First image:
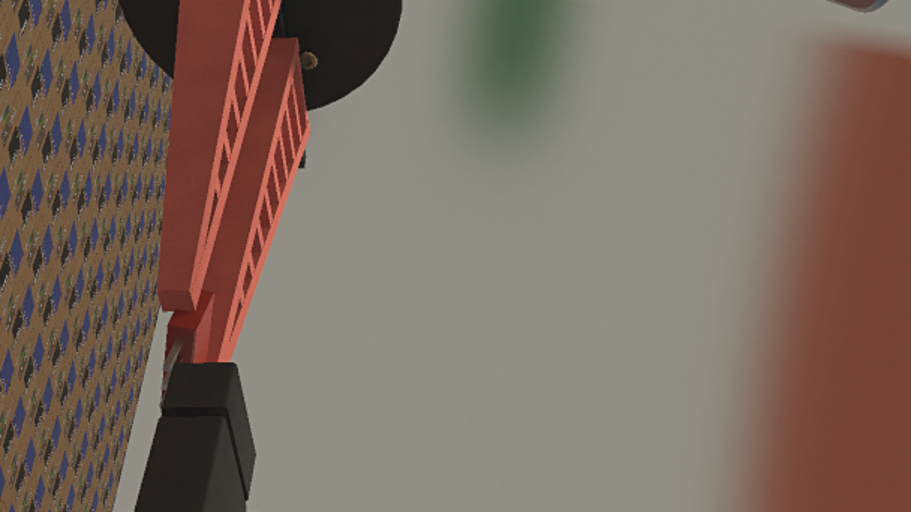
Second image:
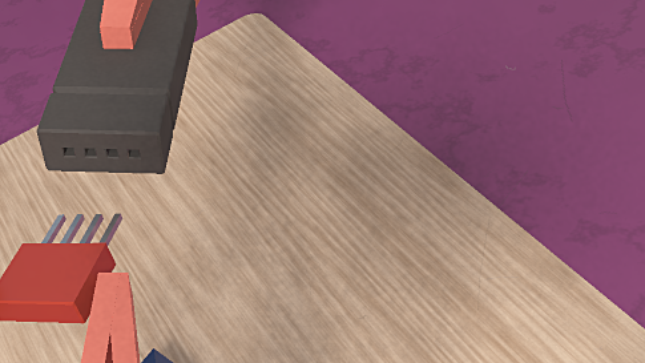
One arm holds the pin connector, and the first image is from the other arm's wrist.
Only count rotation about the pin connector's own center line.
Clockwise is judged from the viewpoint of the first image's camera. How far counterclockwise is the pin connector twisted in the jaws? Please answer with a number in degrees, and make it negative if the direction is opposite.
-13
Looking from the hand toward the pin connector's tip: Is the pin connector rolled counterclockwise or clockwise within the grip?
Counterclockwise
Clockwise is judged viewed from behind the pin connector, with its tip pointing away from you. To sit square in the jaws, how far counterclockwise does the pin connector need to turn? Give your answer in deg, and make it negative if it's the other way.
-13
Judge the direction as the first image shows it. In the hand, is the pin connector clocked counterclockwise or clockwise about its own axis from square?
Clockwise
